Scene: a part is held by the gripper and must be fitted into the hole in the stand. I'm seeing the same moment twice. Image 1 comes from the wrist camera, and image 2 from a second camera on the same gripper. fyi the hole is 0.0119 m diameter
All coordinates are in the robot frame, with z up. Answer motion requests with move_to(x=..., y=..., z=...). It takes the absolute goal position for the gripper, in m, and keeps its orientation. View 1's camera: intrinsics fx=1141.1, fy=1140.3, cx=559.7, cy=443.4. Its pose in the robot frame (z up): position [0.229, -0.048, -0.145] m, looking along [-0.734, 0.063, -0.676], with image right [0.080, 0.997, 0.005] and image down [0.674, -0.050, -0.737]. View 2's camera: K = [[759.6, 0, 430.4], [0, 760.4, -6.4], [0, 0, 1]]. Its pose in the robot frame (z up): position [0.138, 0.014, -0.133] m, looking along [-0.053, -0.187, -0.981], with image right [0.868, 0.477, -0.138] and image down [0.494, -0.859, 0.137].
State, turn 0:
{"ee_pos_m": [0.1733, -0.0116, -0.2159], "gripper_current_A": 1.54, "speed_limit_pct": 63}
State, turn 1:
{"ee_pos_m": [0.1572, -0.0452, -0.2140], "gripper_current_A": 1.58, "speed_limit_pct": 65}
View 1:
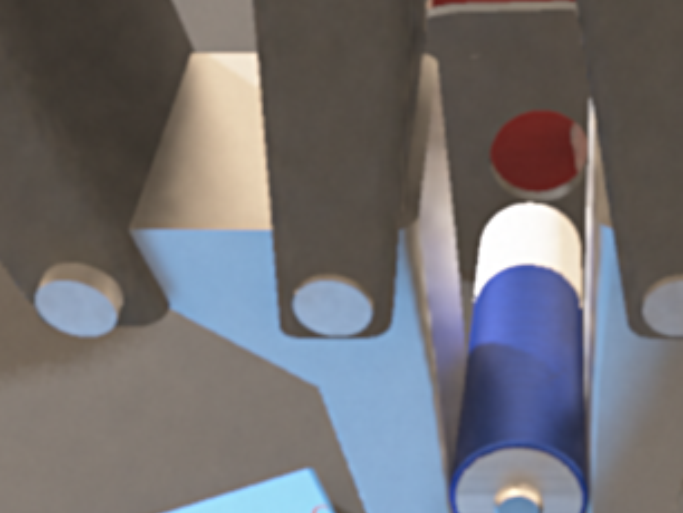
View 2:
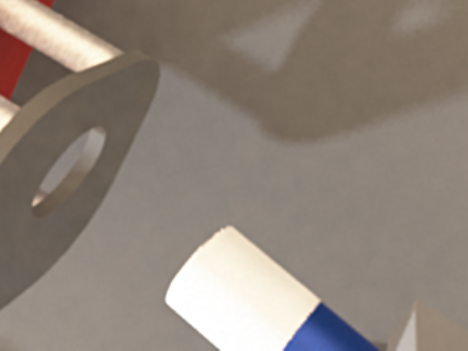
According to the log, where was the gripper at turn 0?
[0.1733, -0.0116, -0.2159]
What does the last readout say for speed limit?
65%
